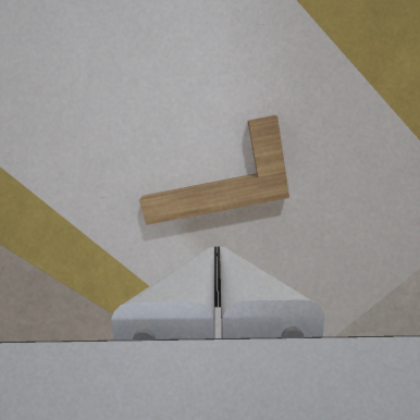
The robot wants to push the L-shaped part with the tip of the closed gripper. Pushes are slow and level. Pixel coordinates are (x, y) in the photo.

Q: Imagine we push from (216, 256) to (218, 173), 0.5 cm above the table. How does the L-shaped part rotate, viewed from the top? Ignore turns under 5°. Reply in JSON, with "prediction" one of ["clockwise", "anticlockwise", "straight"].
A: {"prediction": "clockwise"}
